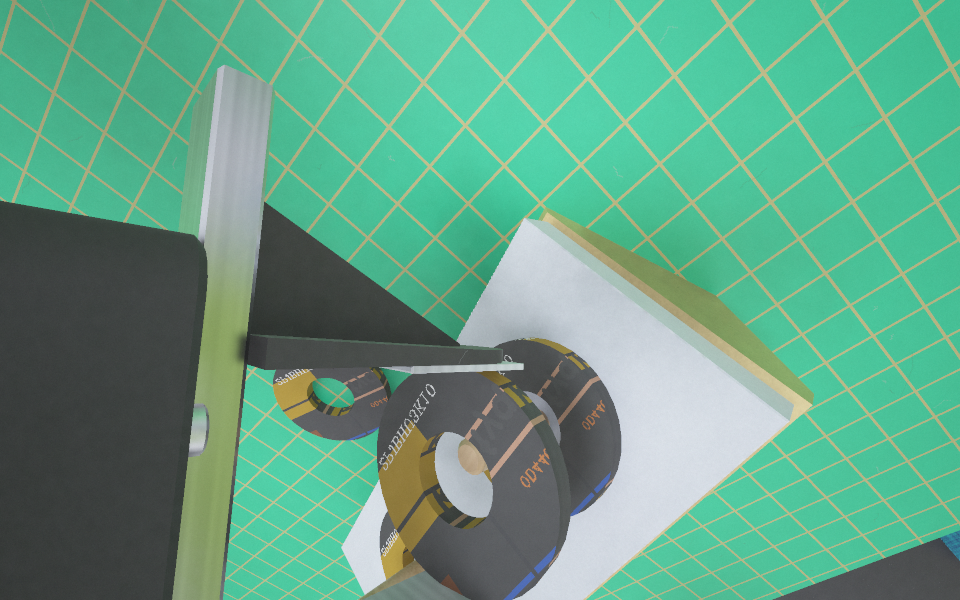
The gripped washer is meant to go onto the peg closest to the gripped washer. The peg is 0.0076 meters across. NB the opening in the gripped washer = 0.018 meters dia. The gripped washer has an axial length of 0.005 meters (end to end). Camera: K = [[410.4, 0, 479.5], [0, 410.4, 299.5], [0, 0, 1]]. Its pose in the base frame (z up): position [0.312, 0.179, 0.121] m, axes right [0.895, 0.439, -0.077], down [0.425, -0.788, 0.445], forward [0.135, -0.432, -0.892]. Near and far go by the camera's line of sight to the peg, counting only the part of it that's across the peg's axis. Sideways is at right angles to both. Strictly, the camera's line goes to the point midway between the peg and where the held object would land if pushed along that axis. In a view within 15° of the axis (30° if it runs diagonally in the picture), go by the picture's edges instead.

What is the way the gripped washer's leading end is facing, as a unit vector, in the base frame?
[0.62, -0.08, -0.78]

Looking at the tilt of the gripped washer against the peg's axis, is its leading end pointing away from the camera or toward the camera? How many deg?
away, 5.4°

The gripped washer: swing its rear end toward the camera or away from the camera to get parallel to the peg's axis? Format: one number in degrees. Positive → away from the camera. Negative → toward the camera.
5.4

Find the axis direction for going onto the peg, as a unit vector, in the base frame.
[0.66, 0.00, -0.75]

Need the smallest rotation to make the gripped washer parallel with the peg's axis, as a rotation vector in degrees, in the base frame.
[4, -3, 3]

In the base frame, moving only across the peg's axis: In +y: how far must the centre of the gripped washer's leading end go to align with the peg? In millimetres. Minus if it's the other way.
-0.4

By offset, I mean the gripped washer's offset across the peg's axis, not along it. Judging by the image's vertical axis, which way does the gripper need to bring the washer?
Up

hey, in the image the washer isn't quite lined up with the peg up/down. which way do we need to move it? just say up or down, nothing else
up

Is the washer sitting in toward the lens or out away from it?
in
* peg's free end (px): (467, 458)
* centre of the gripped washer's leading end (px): (468, 470)
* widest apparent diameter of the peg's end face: 29 px
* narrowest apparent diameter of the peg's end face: 18 px
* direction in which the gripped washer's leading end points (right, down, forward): [0.58, -0.02, 0.81]
